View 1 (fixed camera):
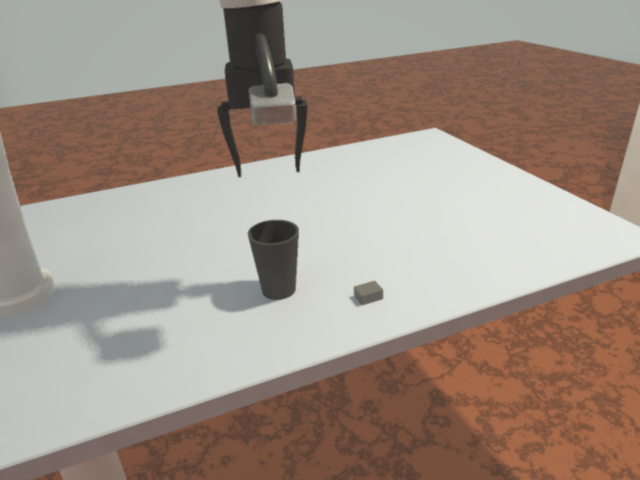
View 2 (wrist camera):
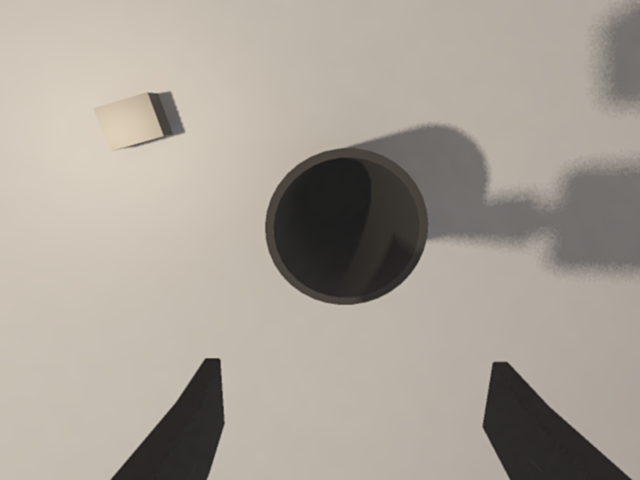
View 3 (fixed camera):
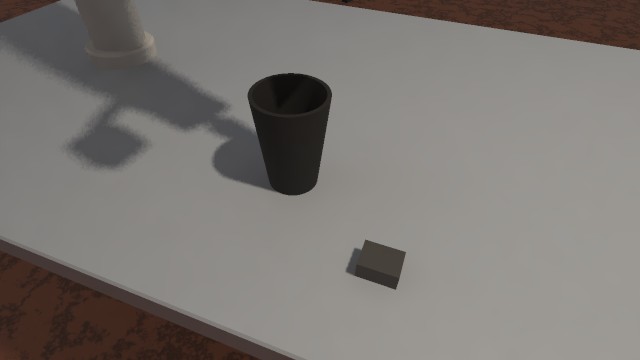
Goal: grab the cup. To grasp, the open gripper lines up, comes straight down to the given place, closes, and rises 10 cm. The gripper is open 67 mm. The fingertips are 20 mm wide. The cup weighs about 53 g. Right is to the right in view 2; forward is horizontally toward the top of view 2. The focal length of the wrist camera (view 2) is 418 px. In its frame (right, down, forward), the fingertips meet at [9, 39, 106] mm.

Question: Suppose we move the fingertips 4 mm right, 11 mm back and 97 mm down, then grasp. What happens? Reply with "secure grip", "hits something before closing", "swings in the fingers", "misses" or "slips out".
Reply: slips out

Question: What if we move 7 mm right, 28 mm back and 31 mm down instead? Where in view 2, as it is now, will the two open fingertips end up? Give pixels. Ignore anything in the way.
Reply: [267, 403] and [462, 405]

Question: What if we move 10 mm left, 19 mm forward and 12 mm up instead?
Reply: [158, 355] and [474, 359]

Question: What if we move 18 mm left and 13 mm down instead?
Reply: [167, 363] and [404, 365]

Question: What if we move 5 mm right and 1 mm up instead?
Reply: [240, 393] and [507, 396]

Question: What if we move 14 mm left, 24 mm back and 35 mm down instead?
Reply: [208, 385] and [399, 387]

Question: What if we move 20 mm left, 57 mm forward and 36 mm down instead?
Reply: [169, 150] and [397, 153]
